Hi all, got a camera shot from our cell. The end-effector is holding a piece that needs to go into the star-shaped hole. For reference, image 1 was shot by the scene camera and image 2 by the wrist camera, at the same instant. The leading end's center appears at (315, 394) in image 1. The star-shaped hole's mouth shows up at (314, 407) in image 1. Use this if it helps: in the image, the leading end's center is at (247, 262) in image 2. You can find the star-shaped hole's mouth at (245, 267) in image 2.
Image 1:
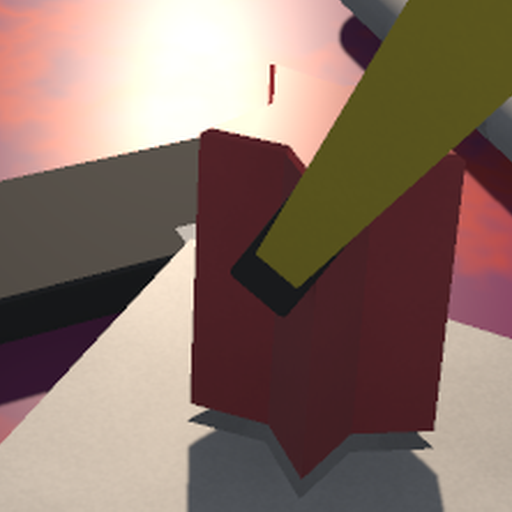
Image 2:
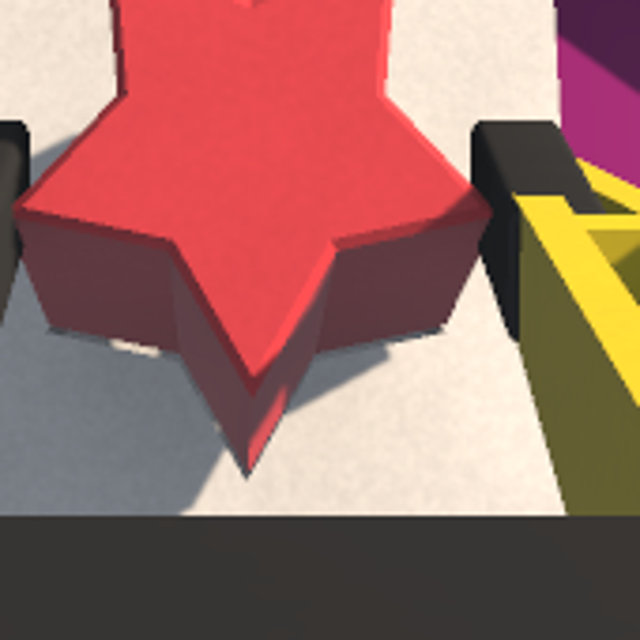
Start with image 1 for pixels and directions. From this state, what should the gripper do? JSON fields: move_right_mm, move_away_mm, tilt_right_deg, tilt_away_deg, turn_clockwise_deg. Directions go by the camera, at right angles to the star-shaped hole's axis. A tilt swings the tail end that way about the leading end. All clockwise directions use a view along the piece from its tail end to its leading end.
{"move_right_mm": 0.0, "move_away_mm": -0.1, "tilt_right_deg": 0, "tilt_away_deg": 0, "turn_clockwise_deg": 0}
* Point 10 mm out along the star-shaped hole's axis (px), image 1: (318, 347)
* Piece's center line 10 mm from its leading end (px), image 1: (320, 334)
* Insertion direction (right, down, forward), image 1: [-0.07, 0.90, 0.42]
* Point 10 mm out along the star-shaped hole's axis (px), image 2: (246, 242)
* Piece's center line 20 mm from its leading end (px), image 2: (248, 209)
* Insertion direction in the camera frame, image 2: [0.00, 0.37, 0.93]
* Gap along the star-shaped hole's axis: 0.0021 m
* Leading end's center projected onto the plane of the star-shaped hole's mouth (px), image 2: (246, 267)
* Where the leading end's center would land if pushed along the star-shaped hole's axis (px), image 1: (314, 407)
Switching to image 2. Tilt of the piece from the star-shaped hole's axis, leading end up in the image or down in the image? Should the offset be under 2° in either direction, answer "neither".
neither
